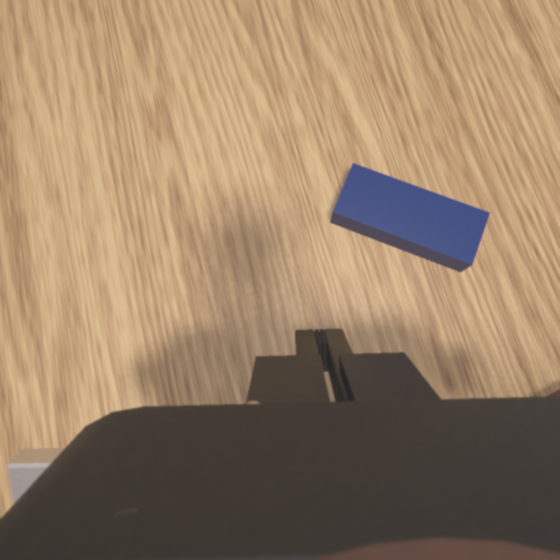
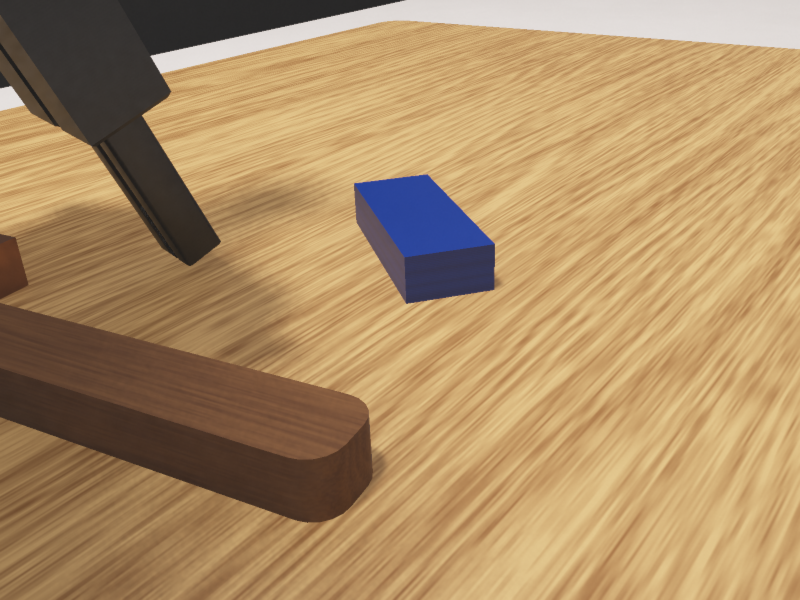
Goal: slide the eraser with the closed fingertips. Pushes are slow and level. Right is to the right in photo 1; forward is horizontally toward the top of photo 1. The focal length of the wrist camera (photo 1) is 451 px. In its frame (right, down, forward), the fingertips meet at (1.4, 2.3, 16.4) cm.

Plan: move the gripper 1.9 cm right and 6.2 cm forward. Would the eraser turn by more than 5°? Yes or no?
Yes
